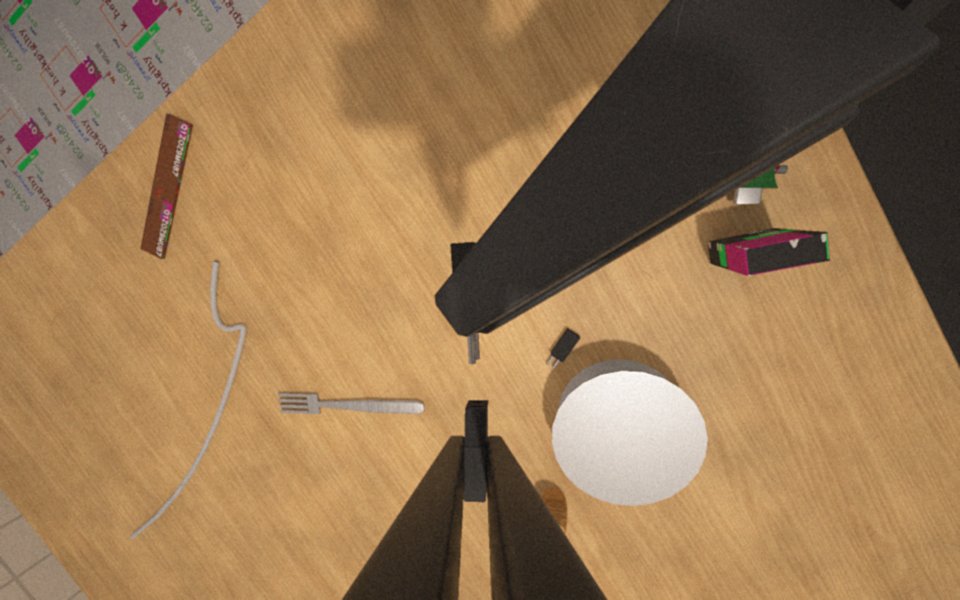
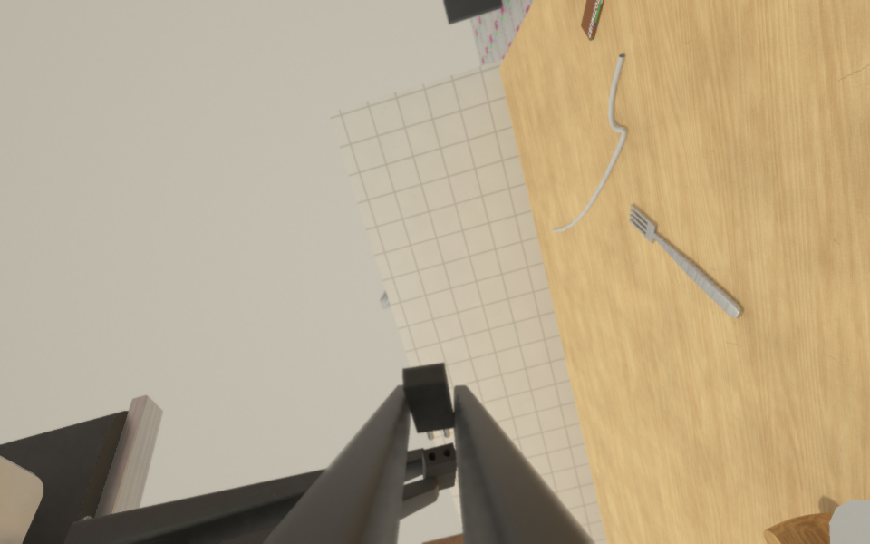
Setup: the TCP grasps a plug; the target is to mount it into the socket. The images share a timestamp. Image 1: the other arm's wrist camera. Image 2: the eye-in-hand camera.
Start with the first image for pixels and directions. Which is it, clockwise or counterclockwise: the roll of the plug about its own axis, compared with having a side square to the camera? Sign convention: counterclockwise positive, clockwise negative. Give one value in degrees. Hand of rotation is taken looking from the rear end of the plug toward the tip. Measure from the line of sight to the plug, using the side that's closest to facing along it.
-14
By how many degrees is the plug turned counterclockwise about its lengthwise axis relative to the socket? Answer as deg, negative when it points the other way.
-9
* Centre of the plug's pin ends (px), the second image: (439, 435)
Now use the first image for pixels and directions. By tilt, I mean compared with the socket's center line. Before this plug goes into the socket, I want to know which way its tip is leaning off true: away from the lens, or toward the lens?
Away from the lens
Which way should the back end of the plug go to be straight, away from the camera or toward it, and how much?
Away from the camera, 7 degrees.
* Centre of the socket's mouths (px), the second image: (439, 454)
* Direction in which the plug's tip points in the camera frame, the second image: [0.13, 0.77, 0.62]
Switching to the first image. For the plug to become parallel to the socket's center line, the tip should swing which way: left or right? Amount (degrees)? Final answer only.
Left, 4°
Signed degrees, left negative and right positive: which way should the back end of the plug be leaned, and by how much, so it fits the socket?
+4°
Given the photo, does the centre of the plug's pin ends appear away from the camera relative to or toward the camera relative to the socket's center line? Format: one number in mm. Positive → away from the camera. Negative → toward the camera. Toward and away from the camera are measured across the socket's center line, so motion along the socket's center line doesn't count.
-0.2
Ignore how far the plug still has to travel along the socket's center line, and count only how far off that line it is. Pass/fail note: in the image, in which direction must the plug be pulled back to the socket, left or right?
Right
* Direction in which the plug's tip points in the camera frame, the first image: [0.06, 0.99, 0.09]
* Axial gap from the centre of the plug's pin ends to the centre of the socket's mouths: 11.7 mm
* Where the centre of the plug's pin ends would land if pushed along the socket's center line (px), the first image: (474, 404)
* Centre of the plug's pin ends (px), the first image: (474, 361)
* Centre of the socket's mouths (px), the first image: (477, 404)
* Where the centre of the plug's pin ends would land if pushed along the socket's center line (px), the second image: (438, 452)
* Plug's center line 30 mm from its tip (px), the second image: (425, 379)
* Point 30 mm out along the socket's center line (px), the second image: (442, 407)
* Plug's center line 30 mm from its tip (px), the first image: (467, 251)
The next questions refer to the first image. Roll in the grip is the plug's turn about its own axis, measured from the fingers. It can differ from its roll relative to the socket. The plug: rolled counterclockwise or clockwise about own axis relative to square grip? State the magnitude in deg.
Counterclockwise, 5°
